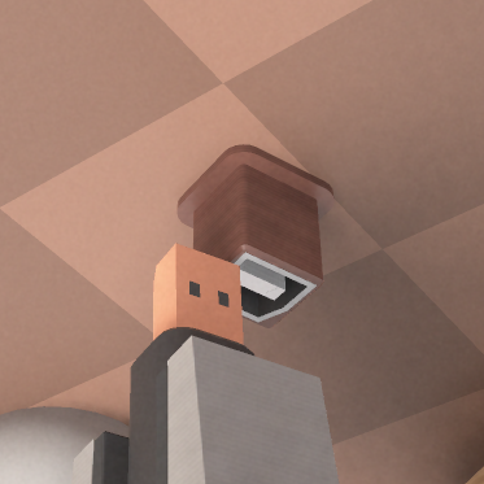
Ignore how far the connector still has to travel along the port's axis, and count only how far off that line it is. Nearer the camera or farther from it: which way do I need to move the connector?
Farther from it.
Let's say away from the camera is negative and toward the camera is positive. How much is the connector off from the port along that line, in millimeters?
+4.7 mm
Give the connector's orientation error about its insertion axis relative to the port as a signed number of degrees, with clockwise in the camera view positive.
-4°
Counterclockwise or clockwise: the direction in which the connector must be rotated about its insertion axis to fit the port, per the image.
clockwise
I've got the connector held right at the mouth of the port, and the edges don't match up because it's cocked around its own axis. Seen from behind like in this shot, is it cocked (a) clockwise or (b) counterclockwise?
b
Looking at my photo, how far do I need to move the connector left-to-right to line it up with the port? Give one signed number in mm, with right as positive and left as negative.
+7.4 mm
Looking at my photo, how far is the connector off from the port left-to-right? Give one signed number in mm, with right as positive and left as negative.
-7.4 mm
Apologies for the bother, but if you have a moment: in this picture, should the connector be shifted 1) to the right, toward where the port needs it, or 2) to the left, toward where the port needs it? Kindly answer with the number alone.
1
